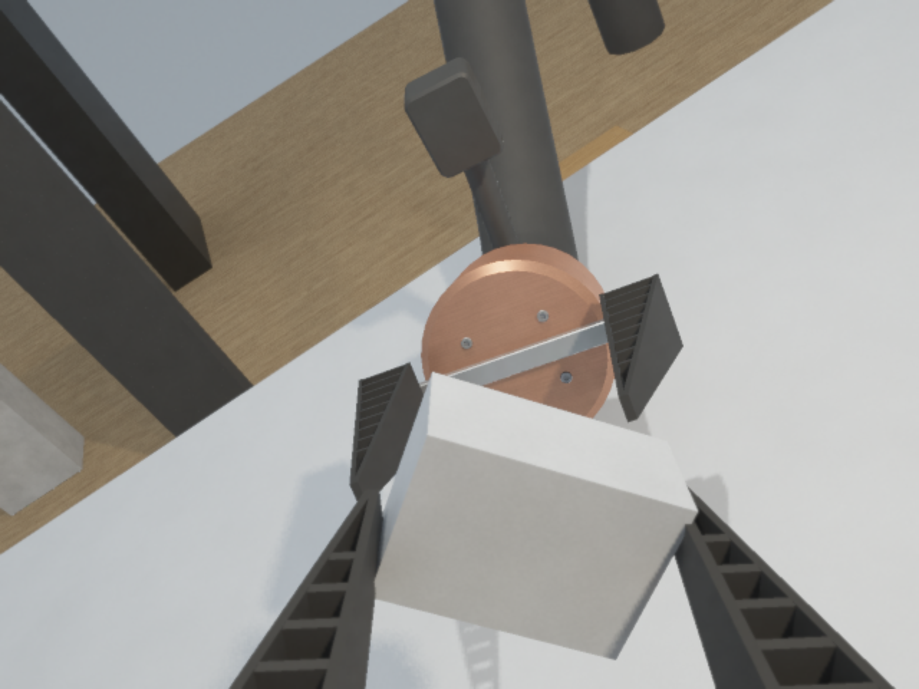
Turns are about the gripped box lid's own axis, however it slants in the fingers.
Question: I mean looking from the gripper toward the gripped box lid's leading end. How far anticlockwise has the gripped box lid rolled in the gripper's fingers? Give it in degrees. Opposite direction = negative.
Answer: -22
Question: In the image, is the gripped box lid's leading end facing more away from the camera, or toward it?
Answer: away
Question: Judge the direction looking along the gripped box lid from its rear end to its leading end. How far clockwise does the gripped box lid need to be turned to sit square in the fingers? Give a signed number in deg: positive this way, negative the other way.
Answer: -22
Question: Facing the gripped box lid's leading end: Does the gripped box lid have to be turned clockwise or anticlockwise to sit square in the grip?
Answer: clockwise
